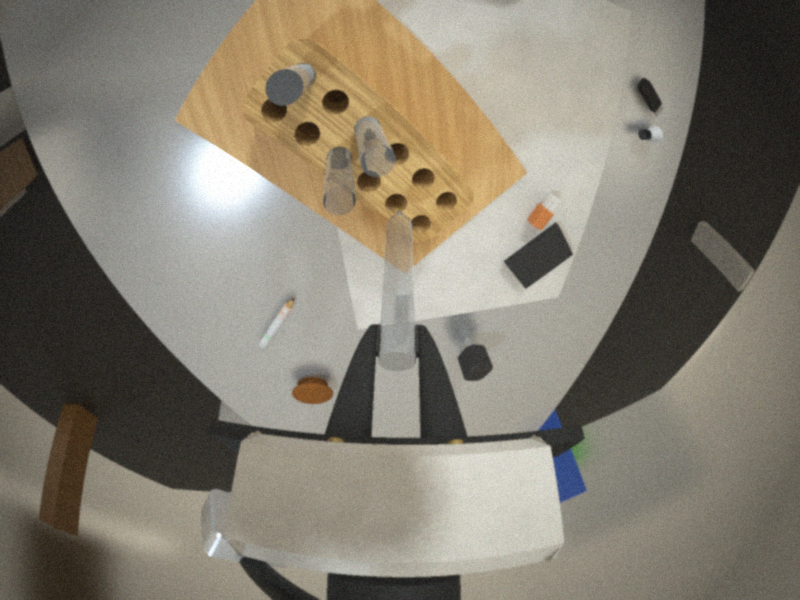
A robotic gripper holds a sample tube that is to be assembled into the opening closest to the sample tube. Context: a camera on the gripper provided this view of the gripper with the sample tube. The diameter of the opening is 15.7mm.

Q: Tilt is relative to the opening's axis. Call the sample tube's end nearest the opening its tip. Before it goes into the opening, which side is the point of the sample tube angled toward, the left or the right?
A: It's angled toward the right.
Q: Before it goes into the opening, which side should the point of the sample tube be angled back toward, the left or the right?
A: It should be angled back toward the left.
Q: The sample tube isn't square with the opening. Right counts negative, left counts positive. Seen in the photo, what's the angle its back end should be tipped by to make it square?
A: -10°
